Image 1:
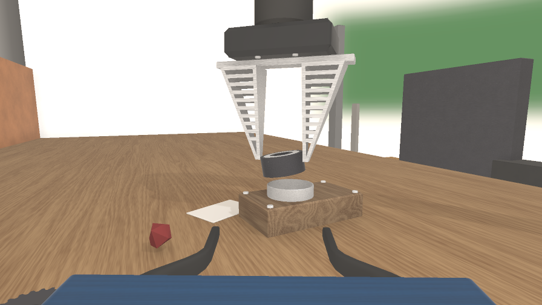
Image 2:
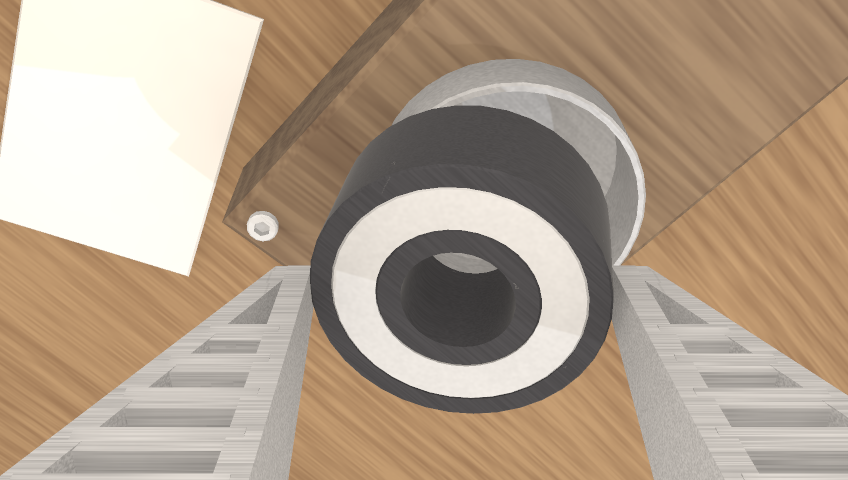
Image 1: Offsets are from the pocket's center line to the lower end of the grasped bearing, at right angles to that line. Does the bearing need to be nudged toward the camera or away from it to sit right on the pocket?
Toward it

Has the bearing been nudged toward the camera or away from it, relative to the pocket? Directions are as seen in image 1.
Away from it

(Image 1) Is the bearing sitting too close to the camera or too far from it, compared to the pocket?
Too far

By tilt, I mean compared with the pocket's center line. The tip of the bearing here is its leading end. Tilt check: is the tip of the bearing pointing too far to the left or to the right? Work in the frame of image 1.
right

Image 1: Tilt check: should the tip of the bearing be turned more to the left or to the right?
left

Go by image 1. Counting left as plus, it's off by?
5.9 mm
